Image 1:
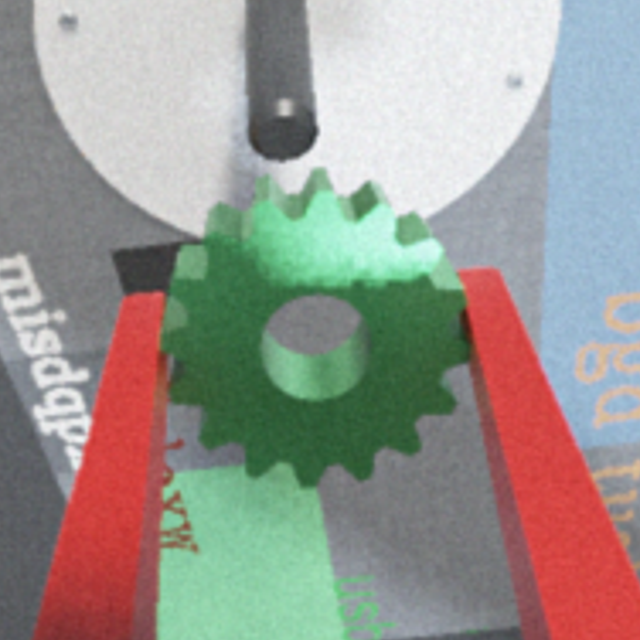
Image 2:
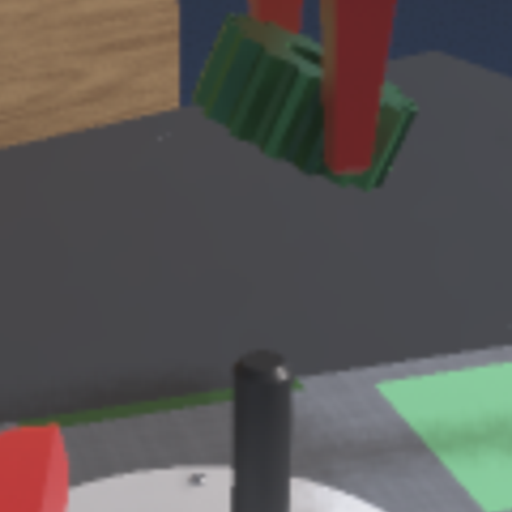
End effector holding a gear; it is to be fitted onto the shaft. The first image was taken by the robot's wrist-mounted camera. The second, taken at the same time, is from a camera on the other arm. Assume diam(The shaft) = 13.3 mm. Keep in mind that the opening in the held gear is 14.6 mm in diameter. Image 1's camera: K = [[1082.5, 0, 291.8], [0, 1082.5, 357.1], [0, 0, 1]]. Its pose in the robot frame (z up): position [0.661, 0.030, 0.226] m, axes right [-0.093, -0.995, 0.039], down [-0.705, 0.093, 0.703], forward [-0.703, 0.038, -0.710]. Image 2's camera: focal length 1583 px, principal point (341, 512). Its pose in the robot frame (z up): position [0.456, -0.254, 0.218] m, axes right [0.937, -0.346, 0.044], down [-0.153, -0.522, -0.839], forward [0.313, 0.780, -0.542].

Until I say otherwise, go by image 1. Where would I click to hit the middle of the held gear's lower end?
(311, 308)
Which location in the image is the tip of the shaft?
(283, 138)
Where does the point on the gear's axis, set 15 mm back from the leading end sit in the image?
(315, 343)
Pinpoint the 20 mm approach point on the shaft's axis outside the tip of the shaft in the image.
(287, 205)
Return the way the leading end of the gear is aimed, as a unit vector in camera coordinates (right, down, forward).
[-0.02, -0.35, 0.93]
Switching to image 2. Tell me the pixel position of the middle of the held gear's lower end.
(287, 140)
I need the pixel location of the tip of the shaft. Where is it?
(263, 360)
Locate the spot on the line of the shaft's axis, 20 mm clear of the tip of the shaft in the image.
(264, 275)
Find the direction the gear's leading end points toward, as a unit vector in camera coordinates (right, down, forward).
[-0.43, 0.81, 0.39]
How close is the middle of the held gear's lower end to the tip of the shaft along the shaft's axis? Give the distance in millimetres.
50 mm
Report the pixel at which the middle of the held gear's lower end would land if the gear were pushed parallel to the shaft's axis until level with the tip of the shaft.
(281, 364)
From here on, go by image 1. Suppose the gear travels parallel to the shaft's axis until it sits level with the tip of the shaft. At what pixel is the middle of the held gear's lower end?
(296, 121)
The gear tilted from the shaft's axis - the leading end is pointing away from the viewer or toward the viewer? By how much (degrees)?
away, 24 deg
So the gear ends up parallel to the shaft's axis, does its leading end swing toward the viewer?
yes
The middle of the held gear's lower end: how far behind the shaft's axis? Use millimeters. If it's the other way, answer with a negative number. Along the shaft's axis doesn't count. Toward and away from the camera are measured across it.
-3
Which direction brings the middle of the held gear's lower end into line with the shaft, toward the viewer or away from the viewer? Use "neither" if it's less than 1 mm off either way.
away
